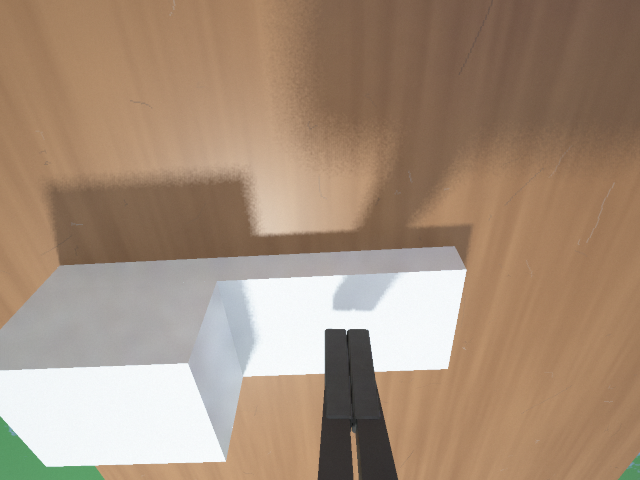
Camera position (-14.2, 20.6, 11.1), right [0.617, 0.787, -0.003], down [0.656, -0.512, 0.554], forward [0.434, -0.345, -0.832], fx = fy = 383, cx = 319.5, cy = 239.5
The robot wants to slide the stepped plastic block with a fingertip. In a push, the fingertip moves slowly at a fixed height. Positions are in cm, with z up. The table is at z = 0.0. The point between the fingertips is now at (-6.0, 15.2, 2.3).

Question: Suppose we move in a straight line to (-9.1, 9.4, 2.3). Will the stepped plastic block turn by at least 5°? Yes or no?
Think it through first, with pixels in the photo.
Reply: The push goes from (346, 336) to (160, 360).
In the photo, it goes mostly left.
The center of mass is at (198, 346). Projected to the push's height, it's at (195, 355).
The push's line passes through the center of mass.
Pushing left, through the center of mass, slides it with almost no turn.
Answer: No

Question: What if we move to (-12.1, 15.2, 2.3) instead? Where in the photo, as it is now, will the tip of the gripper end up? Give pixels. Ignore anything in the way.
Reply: (210, 210)

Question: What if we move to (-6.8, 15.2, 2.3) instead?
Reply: (331, 323)

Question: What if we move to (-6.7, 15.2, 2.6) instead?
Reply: (334, 332)
